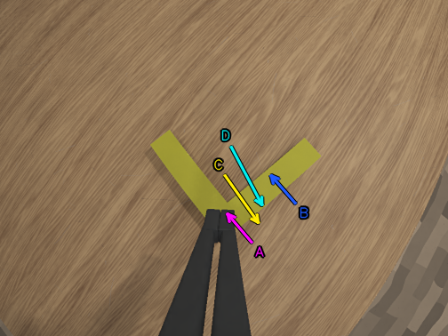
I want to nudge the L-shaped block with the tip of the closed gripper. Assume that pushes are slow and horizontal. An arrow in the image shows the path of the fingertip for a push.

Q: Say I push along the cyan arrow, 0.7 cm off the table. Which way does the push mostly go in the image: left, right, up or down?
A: down

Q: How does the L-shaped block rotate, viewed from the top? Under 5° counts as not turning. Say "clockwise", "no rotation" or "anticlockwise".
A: clockwise
